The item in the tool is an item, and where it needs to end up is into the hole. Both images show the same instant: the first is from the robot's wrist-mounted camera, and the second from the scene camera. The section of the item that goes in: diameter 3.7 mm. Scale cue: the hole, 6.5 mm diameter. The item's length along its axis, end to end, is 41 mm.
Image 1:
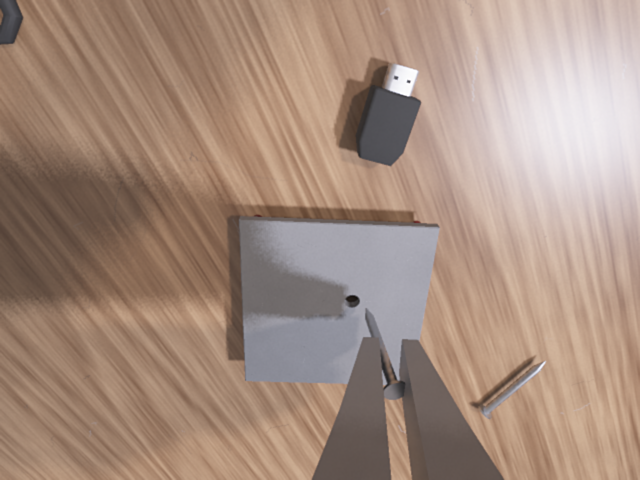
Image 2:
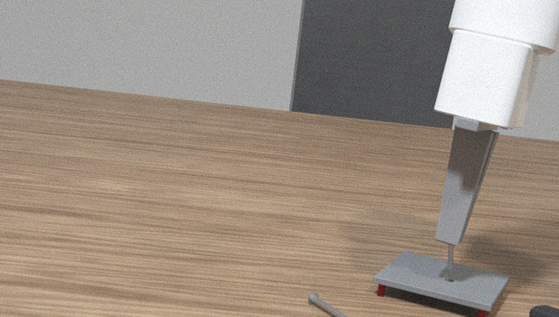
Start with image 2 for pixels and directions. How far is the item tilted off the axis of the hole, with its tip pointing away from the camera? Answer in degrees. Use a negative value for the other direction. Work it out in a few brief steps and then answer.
If it were straight, the item would be seen about 73° from end-on
It's seen about 67° from end-on
Its rear end leans 73 - 67 = 6° closer to the camera, so its tip points farther from the camera
Answer: 6
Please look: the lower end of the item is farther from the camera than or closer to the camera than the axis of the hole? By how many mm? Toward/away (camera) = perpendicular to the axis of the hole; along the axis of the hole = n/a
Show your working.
Image 2: tip at (450, 273), hole at (449, 280)
Image 1: tip at (366, 308), hole at (352, 301)
Let g be the gap along the axis, d the offset away from image 2's camera, and s the offset to the right in image 2
s ≈ 0.0 mm
In image 2 it looks 4.6 mm out along the axis: 0.96 g + 0.3 d = 4.6
In image 1 it looks 5.1 mm across the axis (right is positive): -1.0 d + 0.02 s = 5.1
Solving: g = 6.4 mm, d = -5.1 mm
Answer: 5.1 mm closer
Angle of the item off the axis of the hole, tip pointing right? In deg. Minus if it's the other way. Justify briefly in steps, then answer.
Tip at (450, 273)
20 mm back along its center line: (450, 246)
If it were straight, that would be at (454, 245)
The difference has a component of 3.8 px left
At about 1.5 px/mm, that's 3.8 / 1.5 = 2.5 mm
Its rear end leans asin(2.5 / 20) = 7° that way, so its tip points right
Answer: 7
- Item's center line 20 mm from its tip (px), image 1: (379, 344)
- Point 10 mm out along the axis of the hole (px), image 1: (354, 315)
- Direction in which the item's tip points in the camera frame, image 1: [-0.14, -0.52, 0.85]
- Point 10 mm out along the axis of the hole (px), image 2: (451, 266)
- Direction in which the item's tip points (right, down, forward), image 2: [0.04, 0.96, 0.27]
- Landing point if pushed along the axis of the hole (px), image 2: (448, 282)
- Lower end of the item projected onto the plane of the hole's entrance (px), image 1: (364, 299)
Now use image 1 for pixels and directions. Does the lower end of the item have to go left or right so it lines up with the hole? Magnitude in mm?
5.1 mm left
